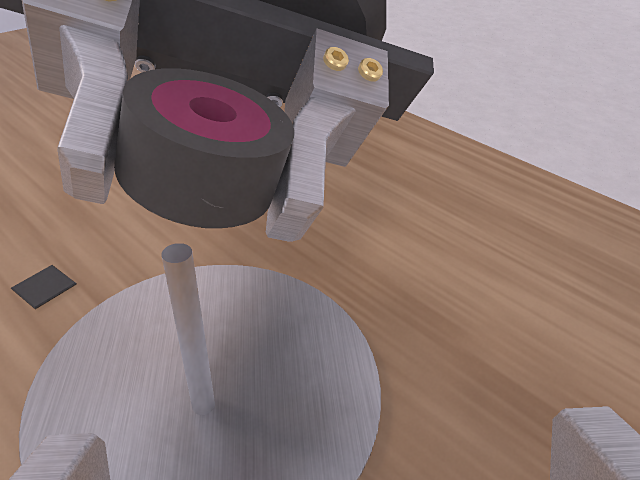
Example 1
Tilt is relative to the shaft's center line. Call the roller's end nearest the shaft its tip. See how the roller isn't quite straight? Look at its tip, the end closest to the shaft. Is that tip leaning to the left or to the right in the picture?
Left
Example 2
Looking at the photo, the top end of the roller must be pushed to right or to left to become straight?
left
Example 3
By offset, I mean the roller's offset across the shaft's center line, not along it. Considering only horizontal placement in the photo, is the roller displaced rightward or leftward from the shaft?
It's displaced rightward.
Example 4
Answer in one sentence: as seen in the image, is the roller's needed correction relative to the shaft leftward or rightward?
Its needed correction is leftward.
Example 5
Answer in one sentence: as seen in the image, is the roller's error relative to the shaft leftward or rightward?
Its error is rightward.
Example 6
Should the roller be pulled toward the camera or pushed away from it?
pulled
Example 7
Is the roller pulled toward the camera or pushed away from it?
pushed
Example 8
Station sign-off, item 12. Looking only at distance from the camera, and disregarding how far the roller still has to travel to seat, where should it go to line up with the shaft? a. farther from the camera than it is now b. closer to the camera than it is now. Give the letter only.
b
